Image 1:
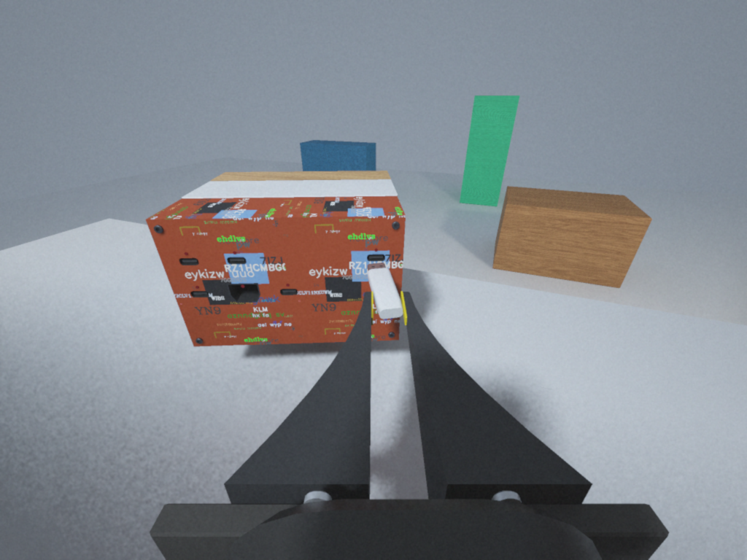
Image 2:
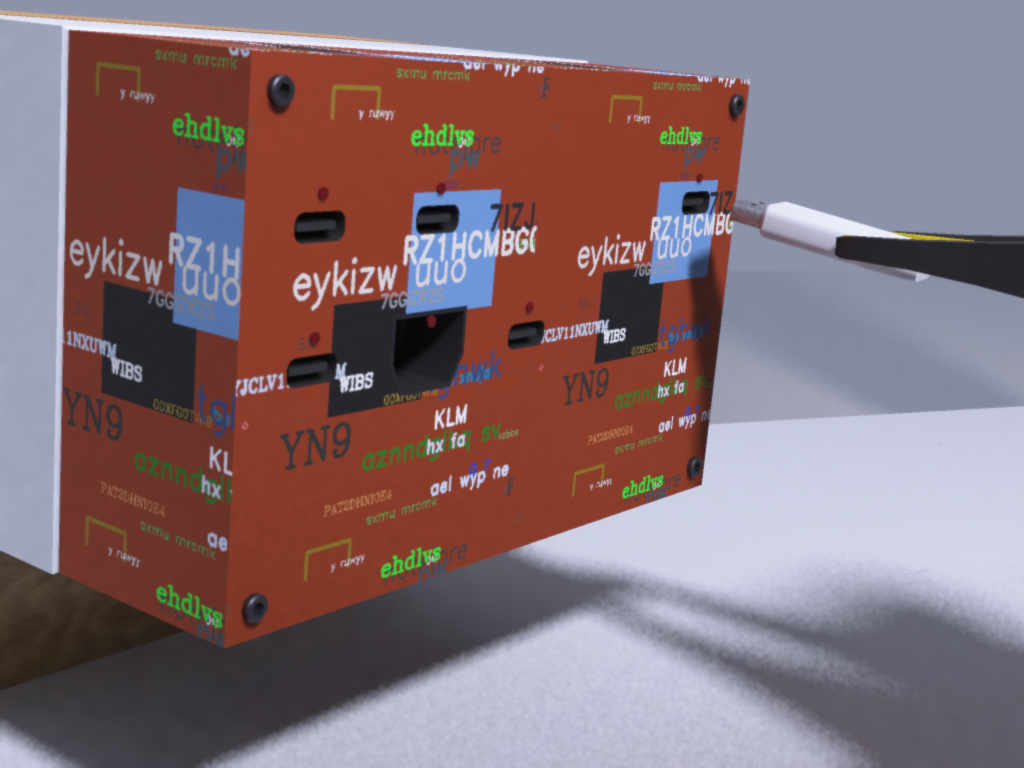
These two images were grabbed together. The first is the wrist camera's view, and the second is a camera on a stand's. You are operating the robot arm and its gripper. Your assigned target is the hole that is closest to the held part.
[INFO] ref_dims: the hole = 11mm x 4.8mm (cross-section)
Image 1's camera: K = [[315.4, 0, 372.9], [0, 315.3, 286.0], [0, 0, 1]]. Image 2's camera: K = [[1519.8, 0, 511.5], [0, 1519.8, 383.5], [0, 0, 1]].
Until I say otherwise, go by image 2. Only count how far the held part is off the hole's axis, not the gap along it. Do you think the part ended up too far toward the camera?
Yes

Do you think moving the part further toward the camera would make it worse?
Yes

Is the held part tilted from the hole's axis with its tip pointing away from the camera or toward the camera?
toward

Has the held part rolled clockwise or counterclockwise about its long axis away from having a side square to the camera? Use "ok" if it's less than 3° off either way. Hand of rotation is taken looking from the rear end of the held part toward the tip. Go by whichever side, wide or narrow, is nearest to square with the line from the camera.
counterclockwise
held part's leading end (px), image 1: [375, 265]
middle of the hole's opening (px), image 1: [376, 257]
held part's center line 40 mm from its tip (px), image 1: [391, 313]
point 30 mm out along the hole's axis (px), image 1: [379, 282]
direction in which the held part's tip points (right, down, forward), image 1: [-0.18, -0.62, 0.76]
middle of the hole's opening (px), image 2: [695, 202]
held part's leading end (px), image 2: [740, 209]
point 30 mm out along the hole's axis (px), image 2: [824, 223]
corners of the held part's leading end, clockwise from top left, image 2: [733, 200], [752, 197], [747, 217], [728, 220]
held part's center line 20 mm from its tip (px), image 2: [830, 236]
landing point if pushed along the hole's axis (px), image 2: [694, 201]
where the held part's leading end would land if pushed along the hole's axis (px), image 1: [374, 257]

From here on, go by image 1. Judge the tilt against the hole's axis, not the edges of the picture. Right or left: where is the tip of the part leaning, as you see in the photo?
left

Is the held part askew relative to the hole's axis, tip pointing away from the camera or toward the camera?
toward

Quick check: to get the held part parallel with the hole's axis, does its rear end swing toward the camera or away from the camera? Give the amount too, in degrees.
toward, 9°
